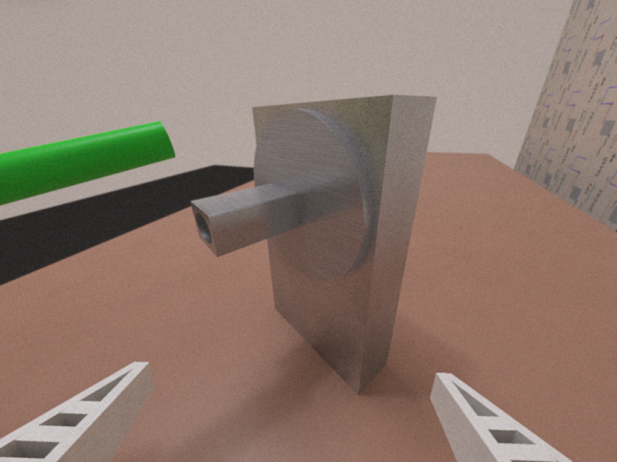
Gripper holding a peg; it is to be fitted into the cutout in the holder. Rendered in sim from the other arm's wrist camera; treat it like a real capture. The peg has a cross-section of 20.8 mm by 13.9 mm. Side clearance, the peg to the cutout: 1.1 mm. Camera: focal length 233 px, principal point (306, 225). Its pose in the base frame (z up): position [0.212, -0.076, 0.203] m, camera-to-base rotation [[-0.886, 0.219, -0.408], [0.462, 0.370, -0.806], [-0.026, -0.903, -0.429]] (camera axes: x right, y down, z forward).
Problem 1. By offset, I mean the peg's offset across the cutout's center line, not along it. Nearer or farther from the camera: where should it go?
farther
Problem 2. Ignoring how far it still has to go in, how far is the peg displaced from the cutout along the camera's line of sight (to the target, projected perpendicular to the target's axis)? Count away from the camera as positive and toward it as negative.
-11 mm
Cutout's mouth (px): (203, 228)
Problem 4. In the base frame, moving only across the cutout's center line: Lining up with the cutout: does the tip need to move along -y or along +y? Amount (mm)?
-y, 1 mm
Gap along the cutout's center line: 6 mm
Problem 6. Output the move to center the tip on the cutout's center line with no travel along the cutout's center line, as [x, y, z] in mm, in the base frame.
[0.1, -0.6, -43.4]
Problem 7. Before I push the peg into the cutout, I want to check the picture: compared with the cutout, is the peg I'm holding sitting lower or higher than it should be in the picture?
higher
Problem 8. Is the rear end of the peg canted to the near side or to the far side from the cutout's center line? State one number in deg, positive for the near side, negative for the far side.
-6
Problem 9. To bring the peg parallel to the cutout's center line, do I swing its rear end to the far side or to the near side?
Near side
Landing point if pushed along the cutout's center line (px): (182, 139)
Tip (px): (167, 140)
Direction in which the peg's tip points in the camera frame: [0.80, -0.42, 0.44]
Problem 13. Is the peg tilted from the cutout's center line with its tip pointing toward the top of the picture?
Yes
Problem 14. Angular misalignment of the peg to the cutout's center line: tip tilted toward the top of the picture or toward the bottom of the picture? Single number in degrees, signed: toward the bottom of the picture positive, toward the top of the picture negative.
-8
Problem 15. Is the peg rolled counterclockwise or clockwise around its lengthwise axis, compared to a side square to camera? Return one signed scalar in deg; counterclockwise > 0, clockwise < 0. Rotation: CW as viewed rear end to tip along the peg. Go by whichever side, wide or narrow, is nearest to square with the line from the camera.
18
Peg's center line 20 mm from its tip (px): (112, 153)
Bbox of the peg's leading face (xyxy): [159, 120, 175, 157]
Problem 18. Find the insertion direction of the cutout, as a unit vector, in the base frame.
[-0.98, -0.21, 0.00]
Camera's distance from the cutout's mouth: 13.1 cm
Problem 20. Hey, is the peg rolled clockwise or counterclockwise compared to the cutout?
Counterclockwise
